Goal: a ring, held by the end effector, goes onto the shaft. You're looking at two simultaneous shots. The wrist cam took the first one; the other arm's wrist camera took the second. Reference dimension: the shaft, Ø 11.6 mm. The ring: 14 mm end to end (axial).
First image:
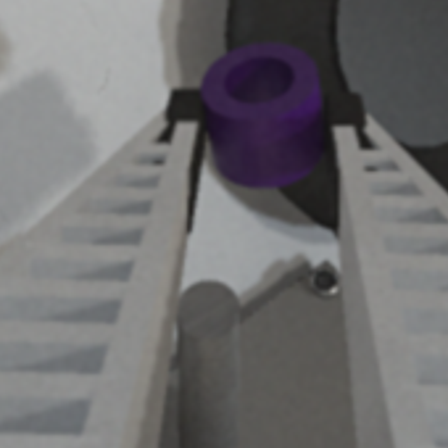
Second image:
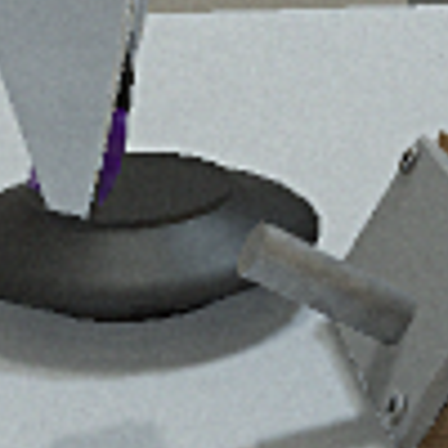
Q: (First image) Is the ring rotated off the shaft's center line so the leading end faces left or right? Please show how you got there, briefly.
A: Leading end at [268, 146]
10 mm back along its center line: [261, 99]
If it were straight, that would be at [269, 102]
The difference has a component of 7.7 px left
At about 5.72 px/mm, that's 7.7 / 5.72 = 1.3 mm
Its tail end leans asin(1.3 / 10) = 7° that way, so its leading end points right
Answer: right

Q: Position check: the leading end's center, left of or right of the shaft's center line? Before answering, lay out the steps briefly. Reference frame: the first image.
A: Leading end at [268, 146], shaft at [208, 309]
Gap along the axis ≈ 31.2 mm
Pushed straight on, it lands at [265, 273]
Its miss has a component of 56.7 px right
Scale that way ≈ 5.39 px/mm
Offset = 56.7 / 5.39 = 10.5 mm
Answer: right

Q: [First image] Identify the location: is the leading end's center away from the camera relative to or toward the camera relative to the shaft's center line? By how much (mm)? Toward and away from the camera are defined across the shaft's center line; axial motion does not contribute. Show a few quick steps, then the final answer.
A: The first image: leading end at [268, 146], shaft at [208, 309]
The second image: leading end at [111, 158], shaft at [251, 248]
Let g be the gap along the axis, d the offset away from the first image's camera, and s the offset to the right in the first image
s ≈ 10.5 mm
In the first image it looks 24.2 mm out along the axis: 0.6 g + 0.8 d - 0.03 s = 24.2
In the second image it looks 33.4 mm out along the axis: 0.95 g + 0.24 d + 0.19 s = 33.4
Solving: g = 31.2 mm, d = 7.2 mm
Answer: 7.2 mm away

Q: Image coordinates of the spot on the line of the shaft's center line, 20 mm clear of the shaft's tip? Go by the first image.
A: [208, 227]

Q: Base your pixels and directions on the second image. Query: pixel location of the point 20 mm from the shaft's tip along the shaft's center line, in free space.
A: [164, 206]

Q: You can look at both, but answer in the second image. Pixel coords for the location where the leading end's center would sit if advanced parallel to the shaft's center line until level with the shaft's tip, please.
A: [243, 223]
